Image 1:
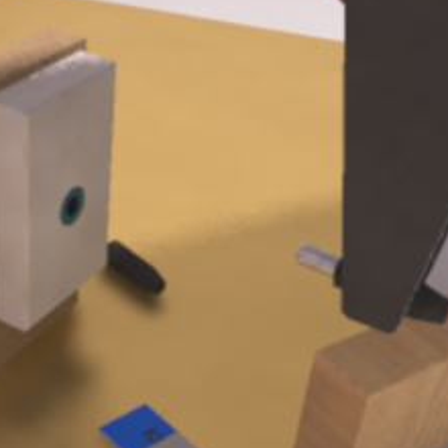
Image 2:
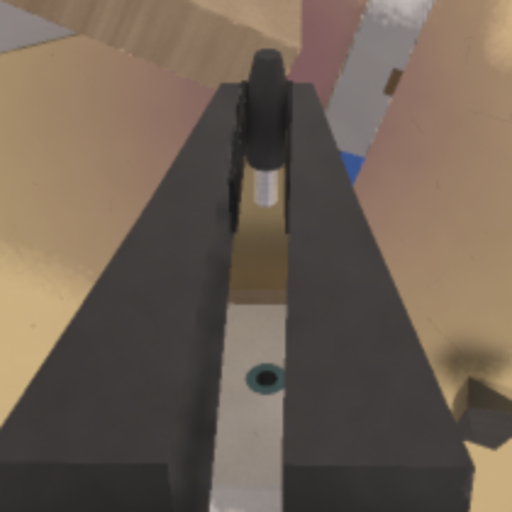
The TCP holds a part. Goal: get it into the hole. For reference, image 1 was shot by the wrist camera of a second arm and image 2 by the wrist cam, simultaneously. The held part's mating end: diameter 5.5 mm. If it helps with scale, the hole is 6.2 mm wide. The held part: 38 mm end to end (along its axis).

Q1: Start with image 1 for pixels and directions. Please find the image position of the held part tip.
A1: x=299, y=252
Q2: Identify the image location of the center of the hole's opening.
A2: x=72, y=206
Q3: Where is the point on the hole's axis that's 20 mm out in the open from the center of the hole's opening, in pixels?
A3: x=132, y=229
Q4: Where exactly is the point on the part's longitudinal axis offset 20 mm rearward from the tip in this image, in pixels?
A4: x=375, y=283
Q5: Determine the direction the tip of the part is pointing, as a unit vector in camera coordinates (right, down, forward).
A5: [-0.84, -0.38, 0.39]
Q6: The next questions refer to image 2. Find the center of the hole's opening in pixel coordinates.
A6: x=266, y=378
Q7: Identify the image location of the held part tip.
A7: x=265, y=202
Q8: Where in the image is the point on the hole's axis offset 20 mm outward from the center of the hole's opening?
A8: x=265, y=323
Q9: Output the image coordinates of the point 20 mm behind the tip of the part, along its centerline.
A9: x=266, y=126
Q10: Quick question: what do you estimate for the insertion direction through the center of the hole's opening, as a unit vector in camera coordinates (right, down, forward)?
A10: [0.01, 0.89, 0.46]
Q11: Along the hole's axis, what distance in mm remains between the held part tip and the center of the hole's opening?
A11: 68 mm
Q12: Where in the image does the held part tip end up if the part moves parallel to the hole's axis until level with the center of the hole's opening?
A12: x=268, y=413
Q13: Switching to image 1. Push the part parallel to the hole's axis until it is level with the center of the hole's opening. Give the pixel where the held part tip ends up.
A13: x=71, y=168
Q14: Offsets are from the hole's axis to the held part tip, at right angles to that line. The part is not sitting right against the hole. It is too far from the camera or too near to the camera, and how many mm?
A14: Too near to the camera, by 8 mm.
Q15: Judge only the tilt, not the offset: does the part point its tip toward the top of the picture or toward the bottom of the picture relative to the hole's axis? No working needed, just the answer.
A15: up
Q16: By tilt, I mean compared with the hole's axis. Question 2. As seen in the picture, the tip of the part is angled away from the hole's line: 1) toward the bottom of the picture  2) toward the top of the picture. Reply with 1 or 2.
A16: 2
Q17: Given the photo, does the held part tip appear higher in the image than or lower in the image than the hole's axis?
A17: higher
